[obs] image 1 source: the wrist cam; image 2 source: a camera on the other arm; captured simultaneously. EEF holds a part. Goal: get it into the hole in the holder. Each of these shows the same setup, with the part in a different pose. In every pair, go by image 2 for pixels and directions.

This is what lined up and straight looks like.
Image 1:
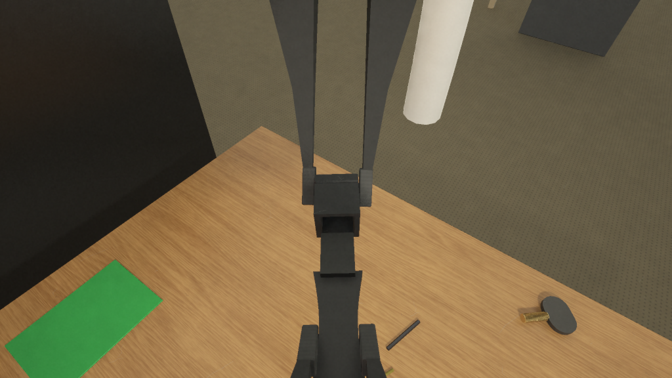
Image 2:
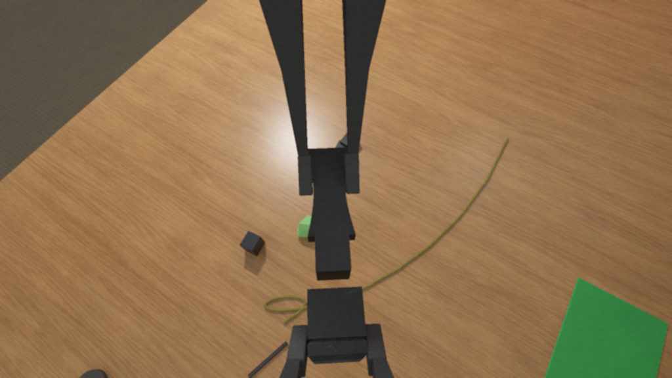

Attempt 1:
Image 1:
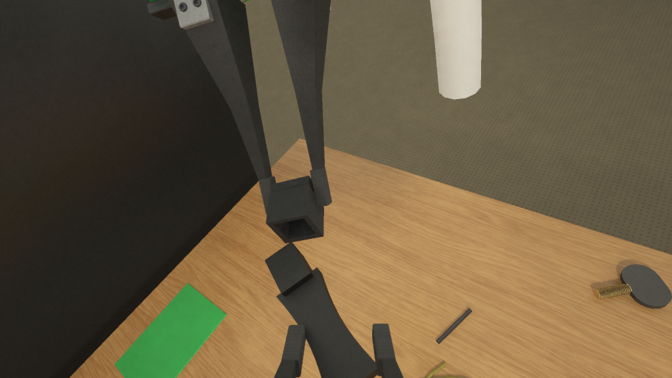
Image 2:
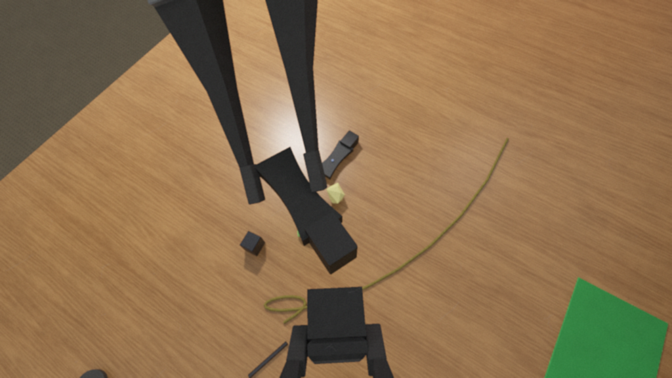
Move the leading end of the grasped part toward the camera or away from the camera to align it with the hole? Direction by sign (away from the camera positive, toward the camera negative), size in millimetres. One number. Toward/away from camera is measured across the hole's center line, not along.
0

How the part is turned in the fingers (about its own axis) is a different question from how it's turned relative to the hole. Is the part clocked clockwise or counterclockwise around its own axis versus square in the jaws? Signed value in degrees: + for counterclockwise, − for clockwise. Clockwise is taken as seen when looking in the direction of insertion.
18
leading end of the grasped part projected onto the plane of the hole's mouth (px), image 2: [346, 293]
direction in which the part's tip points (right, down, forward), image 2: [0.55, 0.72, -0.42]
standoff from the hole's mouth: 15 mm

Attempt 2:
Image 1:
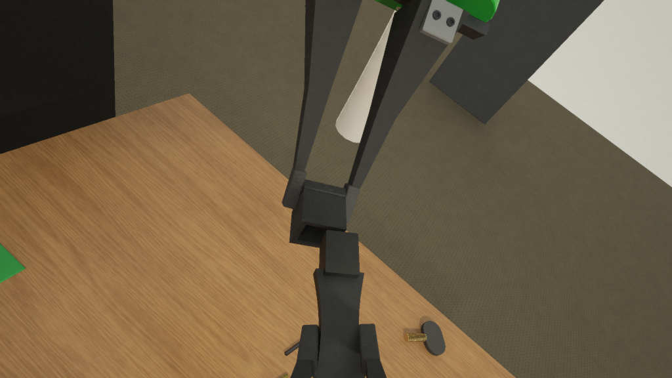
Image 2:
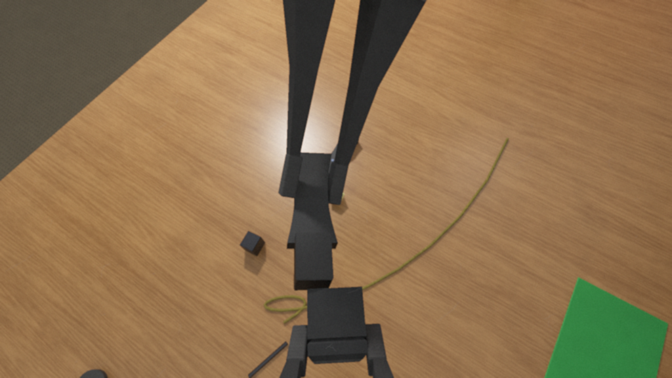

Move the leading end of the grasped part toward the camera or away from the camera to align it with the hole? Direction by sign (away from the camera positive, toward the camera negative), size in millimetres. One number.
6

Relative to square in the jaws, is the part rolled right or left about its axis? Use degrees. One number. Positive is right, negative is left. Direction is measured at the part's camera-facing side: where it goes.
-15
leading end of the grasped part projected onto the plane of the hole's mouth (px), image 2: [313, 291]
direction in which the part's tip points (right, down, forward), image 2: [0.06, 0.85, -0.52]
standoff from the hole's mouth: 3 mm
